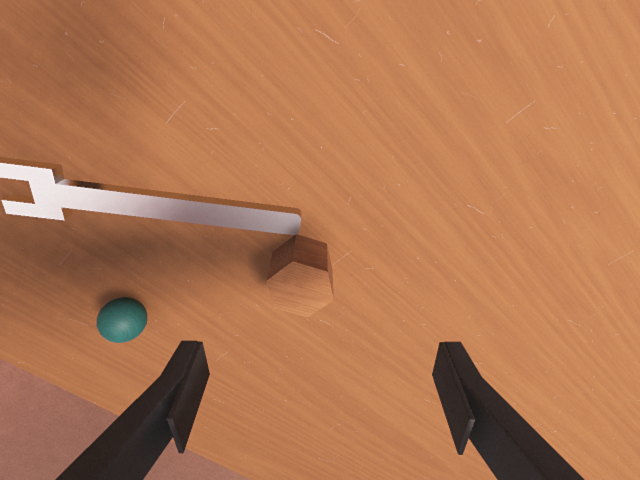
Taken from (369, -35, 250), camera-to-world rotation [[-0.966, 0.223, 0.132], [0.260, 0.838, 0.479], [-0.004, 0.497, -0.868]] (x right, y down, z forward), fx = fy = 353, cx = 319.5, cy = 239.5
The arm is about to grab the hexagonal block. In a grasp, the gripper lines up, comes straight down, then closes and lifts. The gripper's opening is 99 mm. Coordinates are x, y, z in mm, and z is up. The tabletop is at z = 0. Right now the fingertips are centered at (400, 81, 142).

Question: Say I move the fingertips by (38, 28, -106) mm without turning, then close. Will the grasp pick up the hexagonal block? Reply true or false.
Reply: true
